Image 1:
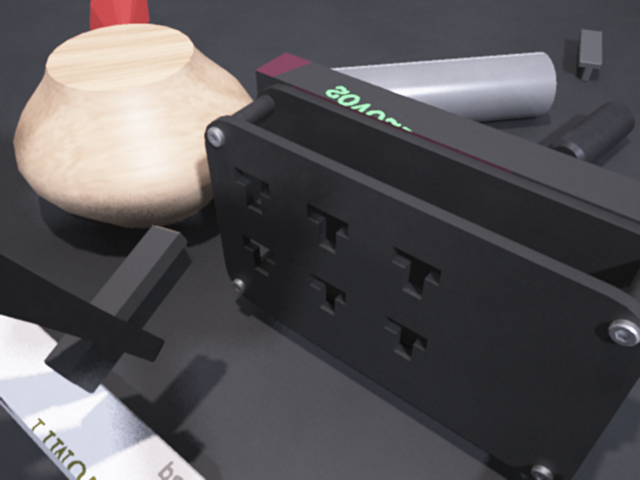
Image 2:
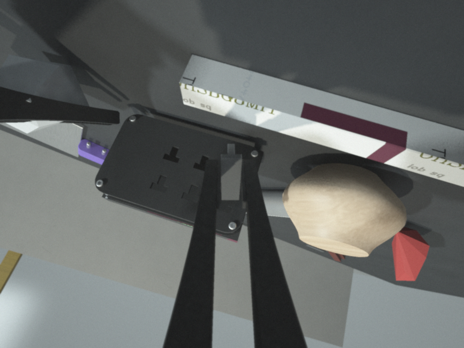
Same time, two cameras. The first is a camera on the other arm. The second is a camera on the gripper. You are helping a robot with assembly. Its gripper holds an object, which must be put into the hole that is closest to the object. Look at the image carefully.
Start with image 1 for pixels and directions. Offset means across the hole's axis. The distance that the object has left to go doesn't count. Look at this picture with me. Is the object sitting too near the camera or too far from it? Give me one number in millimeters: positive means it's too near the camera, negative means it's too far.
-4 mm
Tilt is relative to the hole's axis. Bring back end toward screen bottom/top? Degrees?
Toward screen top, 15°
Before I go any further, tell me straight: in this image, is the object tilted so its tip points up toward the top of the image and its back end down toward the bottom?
Yes
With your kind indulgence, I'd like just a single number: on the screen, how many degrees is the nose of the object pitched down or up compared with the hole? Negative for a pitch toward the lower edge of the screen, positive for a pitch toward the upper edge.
+15°
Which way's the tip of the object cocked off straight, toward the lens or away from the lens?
Toward
